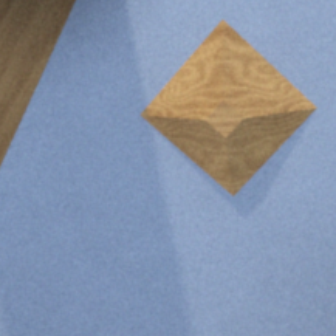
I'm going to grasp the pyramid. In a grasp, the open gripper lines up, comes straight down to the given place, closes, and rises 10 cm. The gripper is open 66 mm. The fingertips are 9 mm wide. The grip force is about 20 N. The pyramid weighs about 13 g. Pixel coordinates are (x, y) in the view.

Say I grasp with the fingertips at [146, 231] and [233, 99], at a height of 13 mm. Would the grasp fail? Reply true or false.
true
